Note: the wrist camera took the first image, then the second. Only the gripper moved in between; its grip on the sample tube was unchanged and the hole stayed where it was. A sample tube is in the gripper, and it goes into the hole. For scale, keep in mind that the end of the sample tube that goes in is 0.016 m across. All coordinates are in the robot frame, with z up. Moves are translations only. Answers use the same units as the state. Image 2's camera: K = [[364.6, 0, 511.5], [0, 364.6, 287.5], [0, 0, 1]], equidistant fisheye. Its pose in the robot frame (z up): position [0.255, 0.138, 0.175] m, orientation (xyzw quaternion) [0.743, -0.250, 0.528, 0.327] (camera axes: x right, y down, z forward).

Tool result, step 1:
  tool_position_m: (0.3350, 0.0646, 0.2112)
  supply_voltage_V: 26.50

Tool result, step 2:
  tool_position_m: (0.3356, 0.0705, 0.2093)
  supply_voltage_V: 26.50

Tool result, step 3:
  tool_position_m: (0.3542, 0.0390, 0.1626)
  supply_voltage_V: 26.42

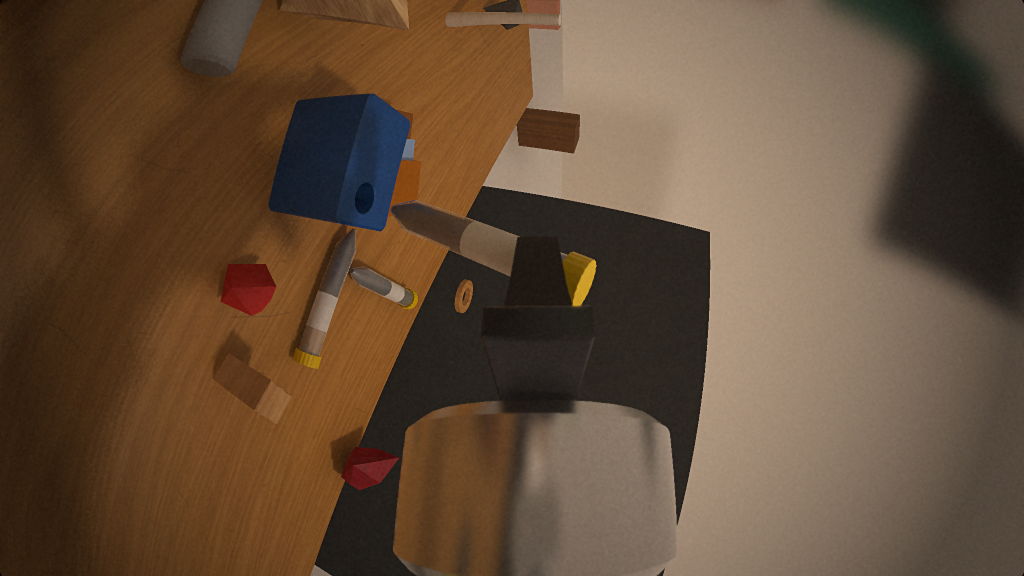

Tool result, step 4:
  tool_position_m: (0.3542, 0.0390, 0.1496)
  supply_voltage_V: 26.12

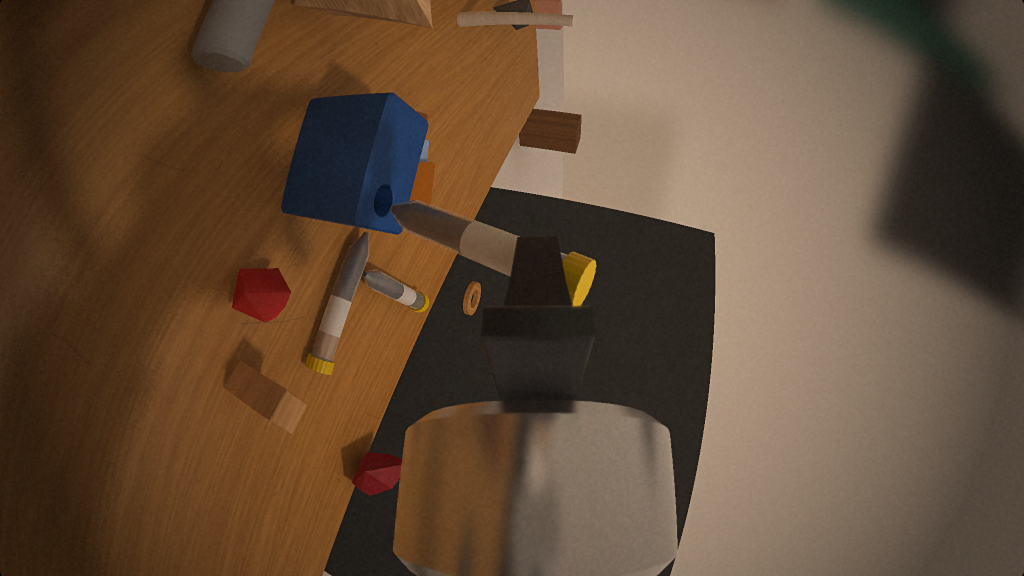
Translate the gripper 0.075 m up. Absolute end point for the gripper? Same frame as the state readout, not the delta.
(0.3542, 0.0390, 0.2246)

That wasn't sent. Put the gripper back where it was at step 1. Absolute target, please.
(0.3350, 0.0646, 0.2112)
